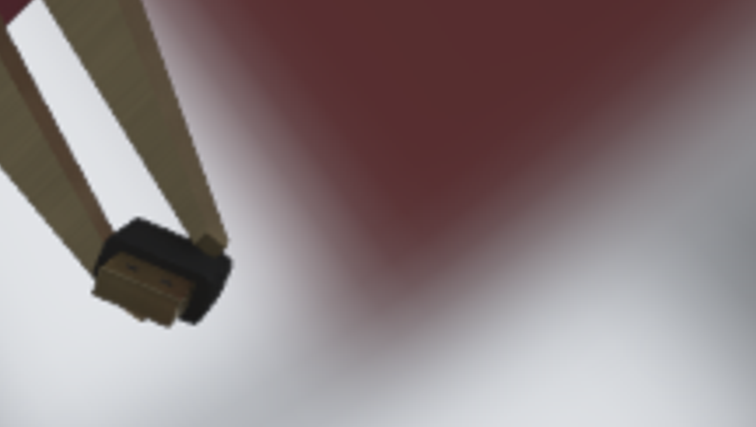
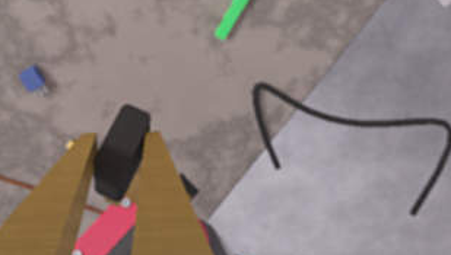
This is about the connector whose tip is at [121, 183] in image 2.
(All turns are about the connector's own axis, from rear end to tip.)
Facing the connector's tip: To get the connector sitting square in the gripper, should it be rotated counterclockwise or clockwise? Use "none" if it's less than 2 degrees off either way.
Clockwise
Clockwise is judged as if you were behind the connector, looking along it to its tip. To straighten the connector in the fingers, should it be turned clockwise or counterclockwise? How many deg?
25 degrees counterclockwise
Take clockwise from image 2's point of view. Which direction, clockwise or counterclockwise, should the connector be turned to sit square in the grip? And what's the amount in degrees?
25 degrees counterclockwise
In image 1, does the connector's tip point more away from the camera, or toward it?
Toward
